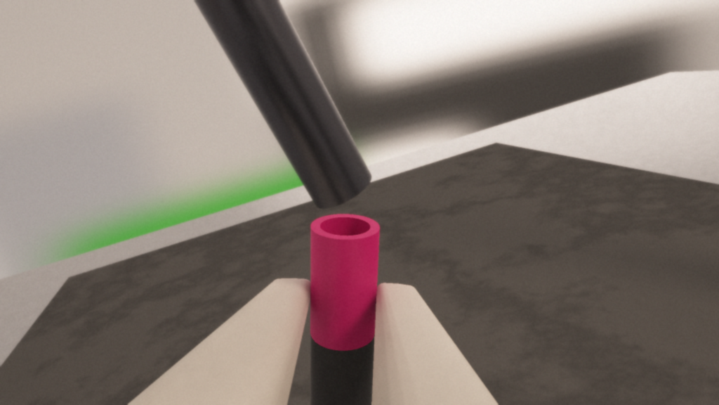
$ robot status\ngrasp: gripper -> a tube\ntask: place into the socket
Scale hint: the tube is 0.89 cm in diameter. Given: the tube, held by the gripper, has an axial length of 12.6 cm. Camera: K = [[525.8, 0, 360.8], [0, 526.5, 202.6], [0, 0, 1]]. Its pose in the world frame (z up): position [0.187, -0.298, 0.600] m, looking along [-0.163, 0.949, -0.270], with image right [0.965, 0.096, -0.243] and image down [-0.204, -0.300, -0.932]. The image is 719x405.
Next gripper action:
Swing the tube's rear end 28° to the right and 7° further from the camera, pivoting on its leading end. Move the tube 0.022 m further from the camera. Then guide it straight in.
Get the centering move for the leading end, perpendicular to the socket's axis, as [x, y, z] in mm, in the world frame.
[-1.9, 21.5, 1.0]
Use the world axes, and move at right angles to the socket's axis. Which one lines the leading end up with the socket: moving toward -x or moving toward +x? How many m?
-x, 0.002 m
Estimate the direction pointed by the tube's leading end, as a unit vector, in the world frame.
[0.20, 0.18, -0.96]
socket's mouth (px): (345, 226)
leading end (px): (343, 189)
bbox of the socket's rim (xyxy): [320, 217, 370, 235]
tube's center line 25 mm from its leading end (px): (248, 19)
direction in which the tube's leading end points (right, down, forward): [0.44, 0.80, 0.40]
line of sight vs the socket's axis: 68°
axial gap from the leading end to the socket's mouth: 0.014 m
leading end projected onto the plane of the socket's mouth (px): (341, 279)
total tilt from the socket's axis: 29°
